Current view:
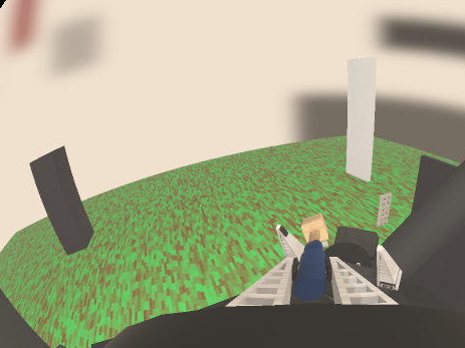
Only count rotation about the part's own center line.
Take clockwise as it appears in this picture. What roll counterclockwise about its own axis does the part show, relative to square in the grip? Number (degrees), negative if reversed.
19.8

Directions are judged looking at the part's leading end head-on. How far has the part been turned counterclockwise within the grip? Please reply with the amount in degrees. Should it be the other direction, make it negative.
-19.8
